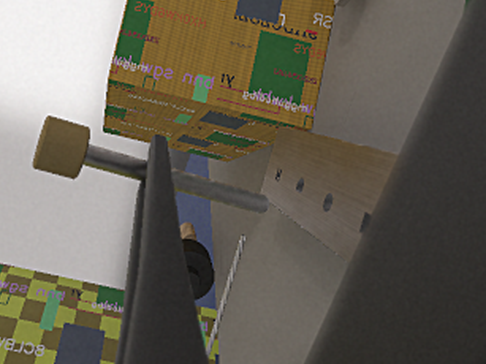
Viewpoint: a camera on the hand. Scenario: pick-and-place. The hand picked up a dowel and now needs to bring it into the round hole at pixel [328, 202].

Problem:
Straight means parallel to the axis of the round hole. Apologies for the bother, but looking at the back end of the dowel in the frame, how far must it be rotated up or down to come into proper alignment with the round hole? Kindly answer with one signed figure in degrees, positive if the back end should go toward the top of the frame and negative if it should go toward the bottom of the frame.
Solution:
-2.5°

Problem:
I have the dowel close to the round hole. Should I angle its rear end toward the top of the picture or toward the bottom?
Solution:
Bottom

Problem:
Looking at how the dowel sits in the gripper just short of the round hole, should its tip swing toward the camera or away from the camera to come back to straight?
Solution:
Its tip should swing 10.6° toward the camera.

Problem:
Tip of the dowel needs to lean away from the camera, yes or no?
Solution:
No

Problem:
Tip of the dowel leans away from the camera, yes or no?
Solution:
Yes

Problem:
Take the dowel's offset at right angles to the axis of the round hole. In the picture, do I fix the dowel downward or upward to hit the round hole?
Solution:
Fix it upward in the picture.

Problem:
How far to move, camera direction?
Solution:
14 mm away from the camera.

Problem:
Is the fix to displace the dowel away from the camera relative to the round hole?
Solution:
Yes

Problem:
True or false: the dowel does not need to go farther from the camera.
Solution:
False
